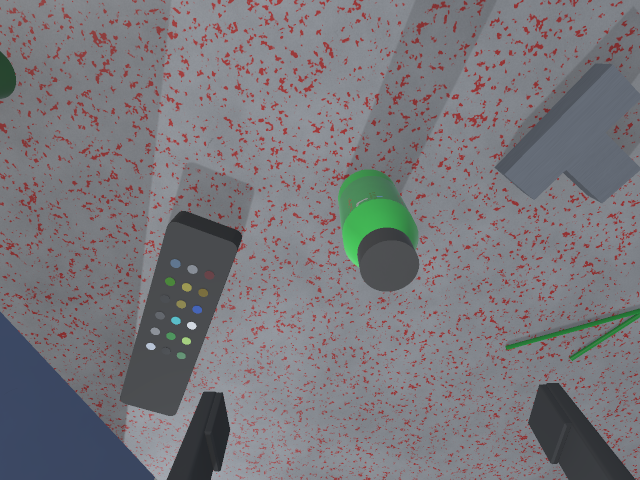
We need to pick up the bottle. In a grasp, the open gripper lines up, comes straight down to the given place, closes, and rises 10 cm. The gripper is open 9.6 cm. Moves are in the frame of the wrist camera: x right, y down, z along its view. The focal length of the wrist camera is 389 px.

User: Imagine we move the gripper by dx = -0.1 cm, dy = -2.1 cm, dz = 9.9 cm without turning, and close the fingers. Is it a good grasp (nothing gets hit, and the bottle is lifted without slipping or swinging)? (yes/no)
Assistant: no

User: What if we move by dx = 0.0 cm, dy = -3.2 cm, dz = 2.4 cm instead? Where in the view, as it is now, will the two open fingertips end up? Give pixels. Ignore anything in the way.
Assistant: [241, 297] and [498, 290]

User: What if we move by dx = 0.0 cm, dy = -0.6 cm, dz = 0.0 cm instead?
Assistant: [227, 390] and [532, 382]
